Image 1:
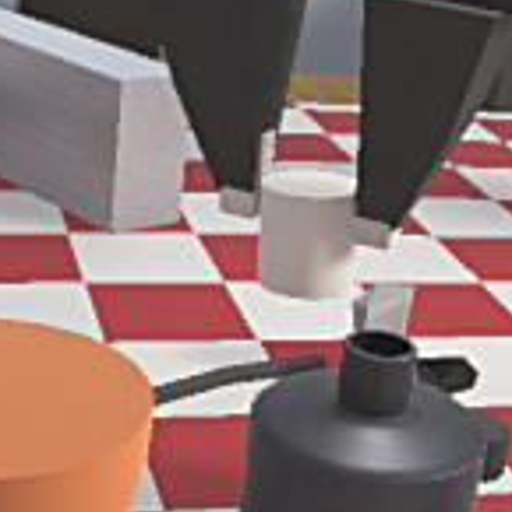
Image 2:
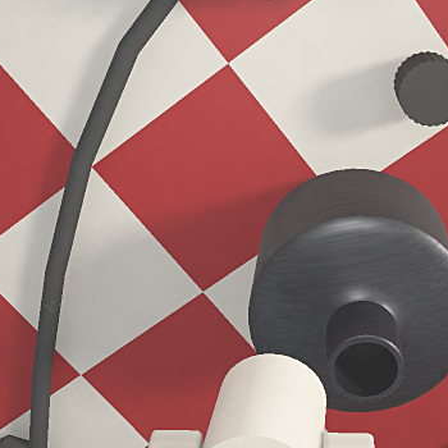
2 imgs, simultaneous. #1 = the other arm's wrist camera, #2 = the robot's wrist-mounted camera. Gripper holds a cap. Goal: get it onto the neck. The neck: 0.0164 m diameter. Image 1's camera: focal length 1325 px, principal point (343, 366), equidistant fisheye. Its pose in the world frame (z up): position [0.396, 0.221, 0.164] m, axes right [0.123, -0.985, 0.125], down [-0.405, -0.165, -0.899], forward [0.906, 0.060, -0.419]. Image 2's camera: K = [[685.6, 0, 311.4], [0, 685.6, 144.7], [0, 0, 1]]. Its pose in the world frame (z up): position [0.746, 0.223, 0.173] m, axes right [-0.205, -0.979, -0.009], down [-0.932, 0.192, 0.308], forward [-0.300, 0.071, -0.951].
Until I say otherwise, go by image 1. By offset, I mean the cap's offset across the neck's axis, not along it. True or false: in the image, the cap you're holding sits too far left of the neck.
True
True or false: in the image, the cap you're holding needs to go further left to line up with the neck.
False
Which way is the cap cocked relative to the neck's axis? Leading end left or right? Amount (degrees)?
Right, 3 degrees
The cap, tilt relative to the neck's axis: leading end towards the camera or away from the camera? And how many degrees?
Towards, 1 degree
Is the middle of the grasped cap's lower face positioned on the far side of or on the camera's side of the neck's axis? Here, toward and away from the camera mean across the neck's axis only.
Far side
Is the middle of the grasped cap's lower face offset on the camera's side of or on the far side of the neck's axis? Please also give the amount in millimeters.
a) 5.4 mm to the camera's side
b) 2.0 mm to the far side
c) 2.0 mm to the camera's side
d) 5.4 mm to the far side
d
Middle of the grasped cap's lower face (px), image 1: (305, 282)
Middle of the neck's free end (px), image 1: (381, 344)
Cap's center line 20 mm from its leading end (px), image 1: (310, 194)
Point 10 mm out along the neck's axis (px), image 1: (387, 301)
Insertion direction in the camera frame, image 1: [-0.12, 0.90, 0.42]
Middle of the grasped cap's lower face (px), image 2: (273, 398)
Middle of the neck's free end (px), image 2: (365, 369)
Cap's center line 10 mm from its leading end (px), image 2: (266, 434)
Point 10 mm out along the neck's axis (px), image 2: (369, 401)
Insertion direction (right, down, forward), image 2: [0.01, -0.31, 0.95]
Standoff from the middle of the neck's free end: 9.7 mm
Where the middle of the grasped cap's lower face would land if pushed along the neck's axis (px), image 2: (276, 368)
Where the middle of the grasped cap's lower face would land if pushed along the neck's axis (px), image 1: (300, 323)
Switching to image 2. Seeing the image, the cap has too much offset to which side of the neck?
The left
